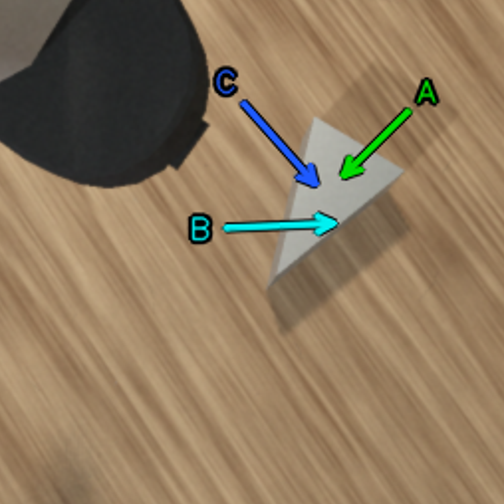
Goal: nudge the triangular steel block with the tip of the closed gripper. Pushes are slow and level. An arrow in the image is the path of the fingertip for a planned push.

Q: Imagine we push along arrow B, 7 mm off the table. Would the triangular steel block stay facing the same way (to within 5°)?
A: No.
